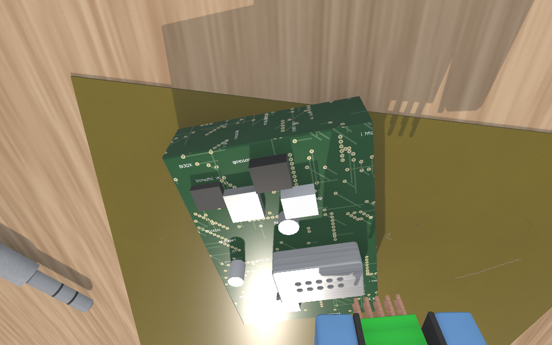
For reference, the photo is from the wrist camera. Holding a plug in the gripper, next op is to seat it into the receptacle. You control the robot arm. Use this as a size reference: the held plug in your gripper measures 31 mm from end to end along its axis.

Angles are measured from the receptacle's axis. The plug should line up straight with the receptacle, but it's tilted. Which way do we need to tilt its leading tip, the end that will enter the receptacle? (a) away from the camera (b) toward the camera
a
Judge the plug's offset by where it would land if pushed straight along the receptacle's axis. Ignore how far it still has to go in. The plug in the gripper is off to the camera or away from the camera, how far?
Away from the camera, 7.7 mm.
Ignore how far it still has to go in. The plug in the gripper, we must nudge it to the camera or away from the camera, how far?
To the camera, 7.7 mm.
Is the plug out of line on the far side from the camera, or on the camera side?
On the far side from the camera, 7.7 mm.
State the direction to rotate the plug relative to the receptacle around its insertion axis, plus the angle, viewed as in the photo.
counterclockwise, 9°
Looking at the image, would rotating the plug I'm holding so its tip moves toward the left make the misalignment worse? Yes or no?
Yes
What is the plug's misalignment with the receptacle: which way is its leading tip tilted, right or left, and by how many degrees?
Left, 3 degrees
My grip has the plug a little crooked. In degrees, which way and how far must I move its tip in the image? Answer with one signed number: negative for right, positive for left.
-3°
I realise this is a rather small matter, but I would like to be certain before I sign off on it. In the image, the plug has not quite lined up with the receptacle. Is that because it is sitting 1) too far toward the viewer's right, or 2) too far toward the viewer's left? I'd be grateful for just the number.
1
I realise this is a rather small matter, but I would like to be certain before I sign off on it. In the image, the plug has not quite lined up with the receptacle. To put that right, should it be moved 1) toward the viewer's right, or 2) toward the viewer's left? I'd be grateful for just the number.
2
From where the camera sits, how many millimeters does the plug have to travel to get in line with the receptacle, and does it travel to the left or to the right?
17.2 mm, to the left
